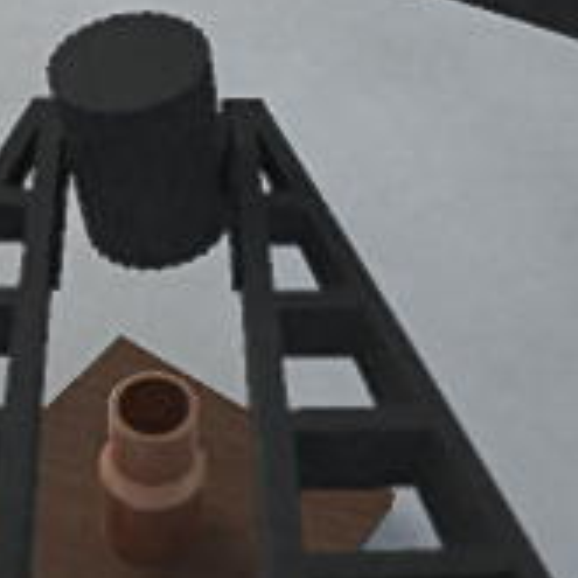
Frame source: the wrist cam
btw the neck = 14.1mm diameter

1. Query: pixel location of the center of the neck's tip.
(153, 405)

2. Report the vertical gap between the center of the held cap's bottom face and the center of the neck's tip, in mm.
33.4

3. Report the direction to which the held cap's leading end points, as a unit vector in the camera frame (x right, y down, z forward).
[0.14, 0.76, 0.64]

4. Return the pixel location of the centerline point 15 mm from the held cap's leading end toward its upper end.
(142, 135)

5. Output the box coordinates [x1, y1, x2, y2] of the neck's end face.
[108, 370, 199, 442]

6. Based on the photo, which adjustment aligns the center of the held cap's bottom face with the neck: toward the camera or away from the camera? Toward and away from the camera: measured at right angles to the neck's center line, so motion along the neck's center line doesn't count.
toward

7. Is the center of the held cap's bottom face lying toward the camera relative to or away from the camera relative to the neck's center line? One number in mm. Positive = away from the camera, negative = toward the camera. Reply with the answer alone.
8.0

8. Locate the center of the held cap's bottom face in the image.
(158, 216)

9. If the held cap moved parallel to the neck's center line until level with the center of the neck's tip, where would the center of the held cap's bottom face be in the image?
(155, 366)

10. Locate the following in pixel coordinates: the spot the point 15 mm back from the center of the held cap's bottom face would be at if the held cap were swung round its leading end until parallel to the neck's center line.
(160, 134)

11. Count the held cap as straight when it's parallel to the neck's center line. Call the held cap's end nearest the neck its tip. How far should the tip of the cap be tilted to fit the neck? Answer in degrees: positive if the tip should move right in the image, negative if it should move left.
-9°
